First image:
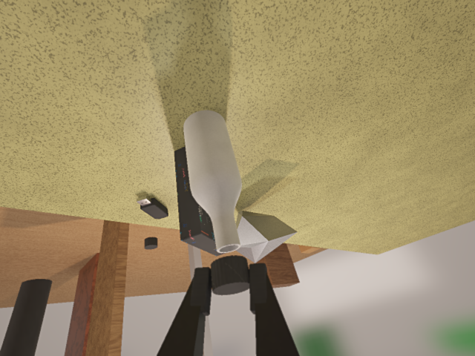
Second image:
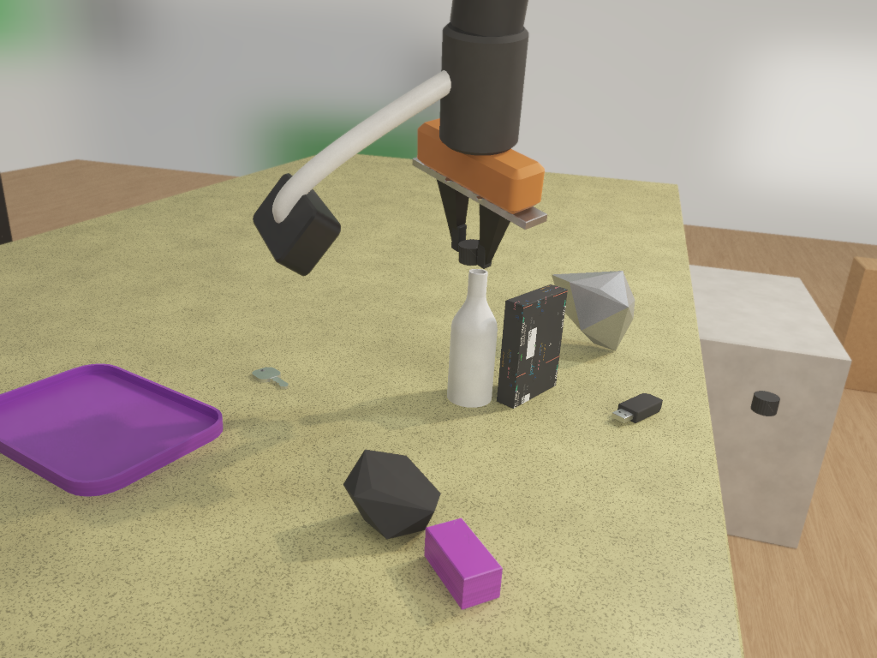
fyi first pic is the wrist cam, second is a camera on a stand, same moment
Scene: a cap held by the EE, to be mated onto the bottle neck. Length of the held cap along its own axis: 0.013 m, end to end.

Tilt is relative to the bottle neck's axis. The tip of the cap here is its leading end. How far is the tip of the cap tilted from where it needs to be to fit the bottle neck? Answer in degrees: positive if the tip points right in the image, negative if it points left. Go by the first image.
+3°
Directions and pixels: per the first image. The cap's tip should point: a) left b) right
a
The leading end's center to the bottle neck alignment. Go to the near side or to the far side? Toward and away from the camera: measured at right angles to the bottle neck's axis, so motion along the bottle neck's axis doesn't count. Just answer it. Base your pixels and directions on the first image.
far side
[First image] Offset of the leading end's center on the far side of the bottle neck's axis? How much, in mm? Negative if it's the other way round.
-7.5
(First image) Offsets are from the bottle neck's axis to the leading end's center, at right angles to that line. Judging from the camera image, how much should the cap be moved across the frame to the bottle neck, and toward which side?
1.6 mm toward the right
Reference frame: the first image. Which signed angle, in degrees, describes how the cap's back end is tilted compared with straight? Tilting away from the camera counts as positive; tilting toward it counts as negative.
-7°
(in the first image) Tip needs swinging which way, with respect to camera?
Toward the camera.
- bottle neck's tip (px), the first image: [229, 248]
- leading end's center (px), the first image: [229, 263]
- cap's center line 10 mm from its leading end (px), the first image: [231, 282]
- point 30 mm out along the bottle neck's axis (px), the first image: [240, 304]
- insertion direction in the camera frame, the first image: [-0.22, -0.80, 0.56]
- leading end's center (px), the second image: [471, 260]
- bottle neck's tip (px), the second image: [478, 271]
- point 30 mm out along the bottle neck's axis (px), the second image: [481, 233]
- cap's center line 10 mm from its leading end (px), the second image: [471, 248]
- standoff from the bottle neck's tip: 9.9 mm
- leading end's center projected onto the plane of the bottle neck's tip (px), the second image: [471, 273]
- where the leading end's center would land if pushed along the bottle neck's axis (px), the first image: [225, 245]
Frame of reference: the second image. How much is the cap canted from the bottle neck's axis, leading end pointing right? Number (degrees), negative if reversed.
4
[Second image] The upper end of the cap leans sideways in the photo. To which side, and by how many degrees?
Left, 4°
